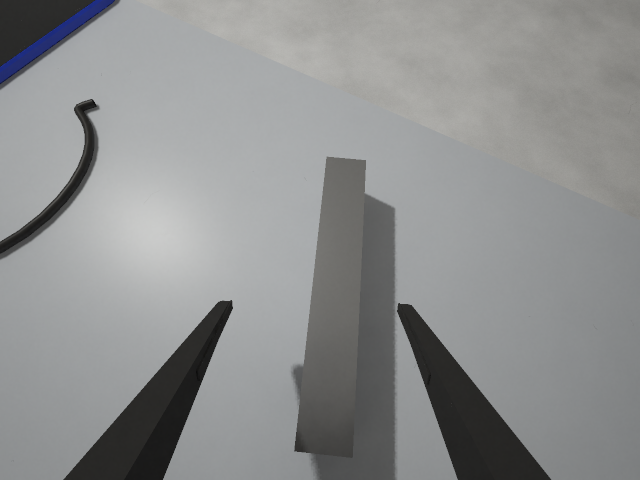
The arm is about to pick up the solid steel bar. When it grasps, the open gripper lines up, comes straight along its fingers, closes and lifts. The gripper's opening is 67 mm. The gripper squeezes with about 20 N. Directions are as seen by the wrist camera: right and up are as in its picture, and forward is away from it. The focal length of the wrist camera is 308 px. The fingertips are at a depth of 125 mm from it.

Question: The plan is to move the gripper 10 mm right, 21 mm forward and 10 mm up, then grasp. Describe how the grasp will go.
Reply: It's held firmly, and lifts cleanly.
